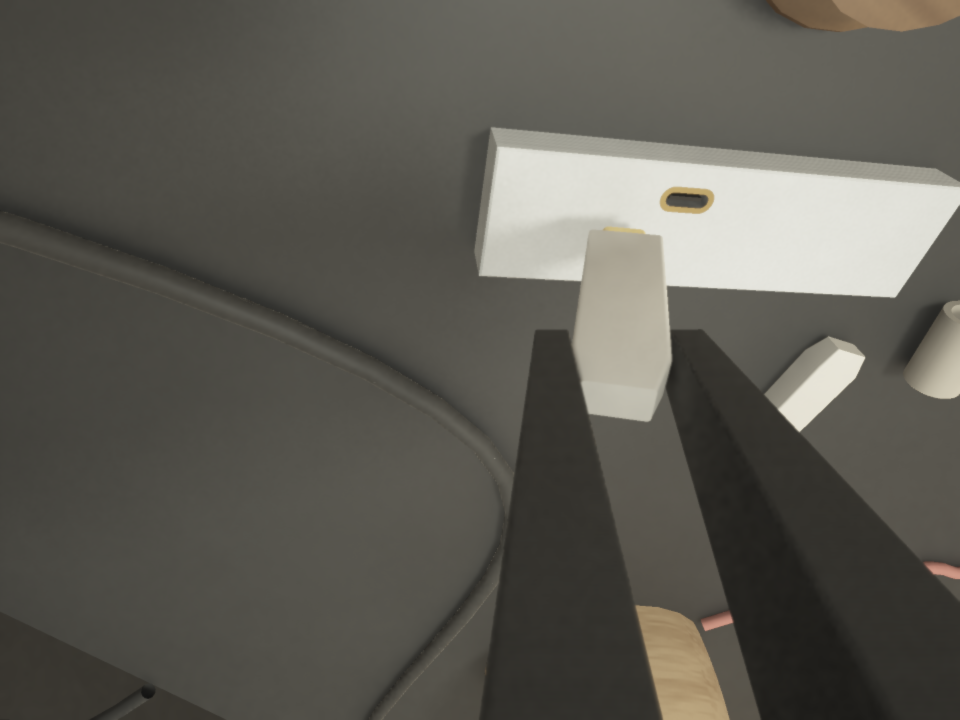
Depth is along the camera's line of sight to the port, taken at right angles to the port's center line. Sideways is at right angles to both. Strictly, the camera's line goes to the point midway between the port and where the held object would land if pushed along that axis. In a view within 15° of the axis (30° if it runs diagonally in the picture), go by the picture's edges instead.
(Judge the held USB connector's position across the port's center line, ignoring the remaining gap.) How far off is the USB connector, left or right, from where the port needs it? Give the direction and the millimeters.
13 mm left
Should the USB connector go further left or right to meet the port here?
right
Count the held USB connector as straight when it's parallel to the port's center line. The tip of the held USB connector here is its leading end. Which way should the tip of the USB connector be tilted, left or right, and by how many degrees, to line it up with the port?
Left, 12 degrees
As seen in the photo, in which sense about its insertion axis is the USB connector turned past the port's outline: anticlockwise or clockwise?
anticlockwise
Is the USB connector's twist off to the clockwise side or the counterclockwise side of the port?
counterclockwise
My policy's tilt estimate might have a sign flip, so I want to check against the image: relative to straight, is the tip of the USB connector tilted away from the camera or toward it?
The tip is tilted away from the camera.
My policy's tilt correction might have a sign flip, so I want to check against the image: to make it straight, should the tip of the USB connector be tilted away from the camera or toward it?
The tip should be tilted toward the camera.
